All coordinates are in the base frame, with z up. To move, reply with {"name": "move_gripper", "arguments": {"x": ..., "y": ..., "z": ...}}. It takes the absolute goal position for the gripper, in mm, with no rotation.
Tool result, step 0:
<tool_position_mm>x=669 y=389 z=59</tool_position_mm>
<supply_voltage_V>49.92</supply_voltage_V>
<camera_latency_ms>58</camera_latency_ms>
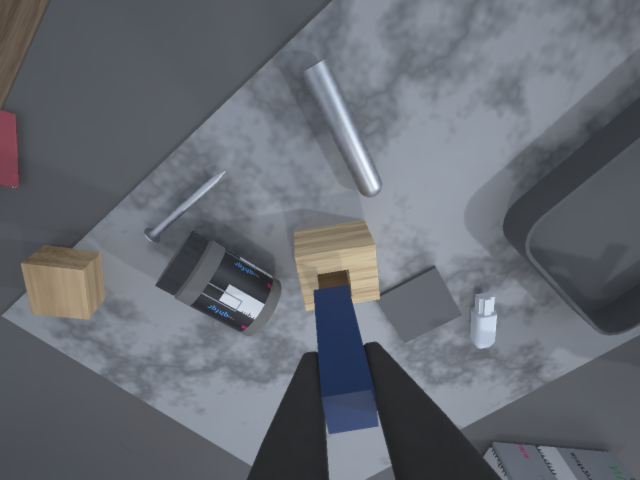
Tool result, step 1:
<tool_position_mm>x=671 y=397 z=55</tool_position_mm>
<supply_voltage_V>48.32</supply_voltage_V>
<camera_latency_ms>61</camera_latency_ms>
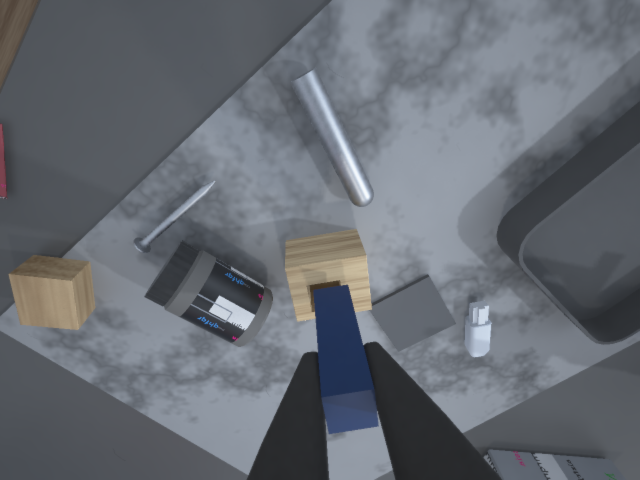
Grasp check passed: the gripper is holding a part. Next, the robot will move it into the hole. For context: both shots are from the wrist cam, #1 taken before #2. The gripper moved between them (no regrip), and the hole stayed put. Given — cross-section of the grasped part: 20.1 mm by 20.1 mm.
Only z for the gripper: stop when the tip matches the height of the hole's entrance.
{"name": "move_gripper", "arguments": {"x": 671, "y": 397, "z": 45}}
